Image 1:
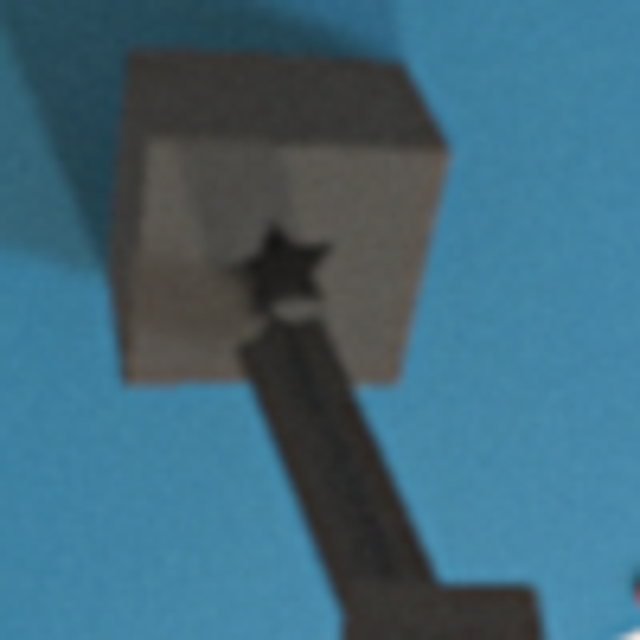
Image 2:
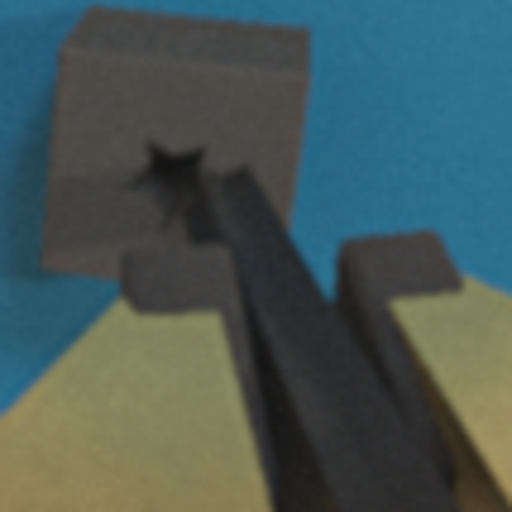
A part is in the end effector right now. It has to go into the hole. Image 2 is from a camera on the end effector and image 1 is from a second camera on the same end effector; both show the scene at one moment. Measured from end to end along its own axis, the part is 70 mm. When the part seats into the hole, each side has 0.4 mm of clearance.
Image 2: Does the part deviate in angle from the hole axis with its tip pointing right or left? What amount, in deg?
8.7 deg left
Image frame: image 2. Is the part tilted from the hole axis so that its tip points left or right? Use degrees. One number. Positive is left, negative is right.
8.7
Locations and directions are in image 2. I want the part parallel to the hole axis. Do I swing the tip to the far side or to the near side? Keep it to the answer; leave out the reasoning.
near side
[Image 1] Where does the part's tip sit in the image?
(280, 340)
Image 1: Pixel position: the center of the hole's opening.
(281, 271)
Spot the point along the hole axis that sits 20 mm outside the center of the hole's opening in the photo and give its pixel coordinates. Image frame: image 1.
(326, 417)
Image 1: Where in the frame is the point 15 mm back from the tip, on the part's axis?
(338, 475)
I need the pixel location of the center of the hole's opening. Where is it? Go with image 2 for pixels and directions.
(171, 180)
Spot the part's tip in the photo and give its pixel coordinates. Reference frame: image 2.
(221, 196)
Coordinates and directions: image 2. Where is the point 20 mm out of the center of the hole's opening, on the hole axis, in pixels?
(141, 273)
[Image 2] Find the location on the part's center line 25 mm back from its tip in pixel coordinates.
(260, 283)
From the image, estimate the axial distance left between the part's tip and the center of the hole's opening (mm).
2.8
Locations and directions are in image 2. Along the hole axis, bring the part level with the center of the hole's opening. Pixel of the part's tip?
(223, 185)
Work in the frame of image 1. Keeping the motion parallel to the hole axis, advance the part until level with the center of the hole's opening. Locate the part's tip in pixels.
(275, 321)
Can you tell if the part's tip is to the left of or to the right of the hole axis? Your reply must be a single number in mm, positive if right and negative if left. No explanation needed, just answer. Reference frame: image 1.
-1.7
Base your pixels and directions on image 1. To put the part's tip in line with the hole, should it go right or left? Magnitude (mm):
1.7 mm right
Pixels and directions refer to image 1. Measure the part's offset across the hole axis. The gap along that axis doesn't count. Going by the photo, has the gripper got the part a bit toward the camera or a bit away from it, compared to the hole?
A bit away from the camera, 4.7 mm.
